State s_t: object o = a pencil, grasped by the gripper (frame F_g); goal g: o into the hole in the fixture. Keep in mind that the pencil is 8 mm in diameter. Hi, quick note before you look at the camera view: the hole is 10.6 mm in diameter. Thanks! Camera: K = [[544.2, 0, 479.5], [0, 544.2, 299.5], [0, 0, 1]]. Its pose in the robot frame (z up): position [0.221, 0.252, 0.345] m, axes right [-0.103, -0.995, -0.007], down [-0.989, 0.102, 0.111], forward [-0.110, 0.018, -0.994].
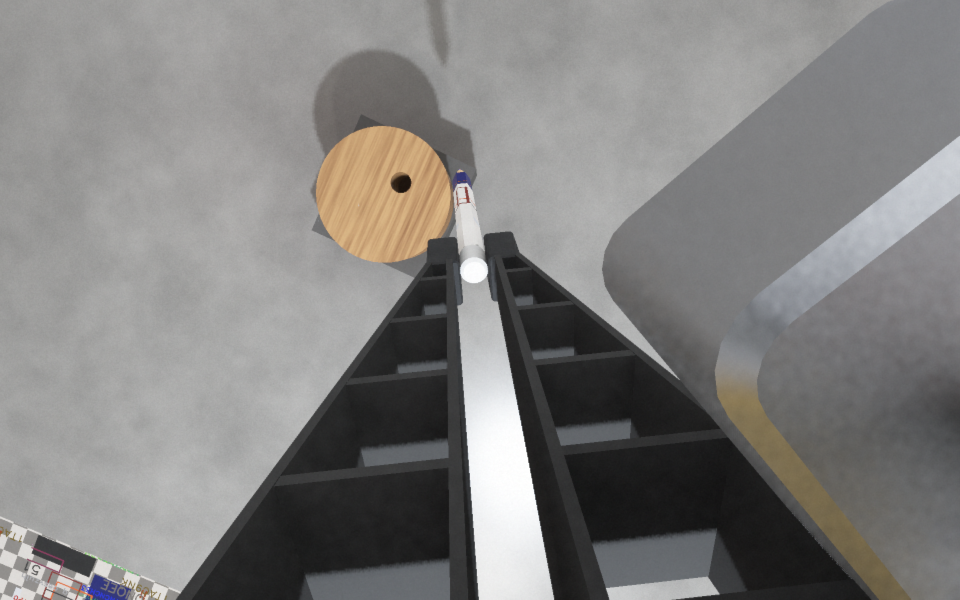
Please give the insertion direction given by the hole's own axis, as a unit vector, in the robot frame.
[0.00, 0.00, -1.00]
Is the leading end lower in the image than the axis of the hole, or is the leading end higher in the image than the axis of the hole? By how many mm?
Higher, 4.4 mm
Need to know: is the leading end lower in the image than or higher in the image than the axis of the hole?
Higher
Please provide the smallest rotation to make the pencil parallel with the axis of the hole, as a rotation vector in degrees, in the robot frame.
[-2, 21, 0]
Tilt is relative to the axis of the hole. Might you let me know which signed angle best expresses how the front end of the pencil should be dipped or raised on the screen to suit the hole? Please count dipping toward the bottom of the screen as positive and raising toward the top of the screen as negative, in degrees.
+21°
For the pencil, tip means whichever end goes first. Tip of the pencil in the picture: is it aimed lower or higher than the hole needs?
higher
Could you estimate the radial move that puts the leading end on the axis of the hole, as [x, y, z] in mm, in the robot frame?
[-1.3, 30.9, 0.0]
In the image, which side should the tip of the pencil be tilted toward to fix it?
Right
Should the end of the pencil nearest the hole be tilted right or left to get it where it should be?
right
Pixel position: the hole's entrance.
(400, 182)
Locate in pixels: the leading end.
(459, 169)
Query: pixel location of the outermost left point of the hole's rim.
(390, 182)
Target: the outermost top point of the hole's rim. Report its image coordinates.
(400, 172)
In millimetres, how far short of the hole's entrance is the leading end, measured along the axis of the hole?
Can't tell exactly when looking along the axis: roughly 0 to 24 mm. A look from the side would settle it.
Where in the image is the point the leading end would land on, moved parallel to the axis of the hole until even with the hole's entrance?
(461, 173)
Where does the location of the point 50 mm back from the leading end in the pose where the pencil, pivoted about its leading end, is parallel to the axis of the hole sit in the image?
(454, 153)
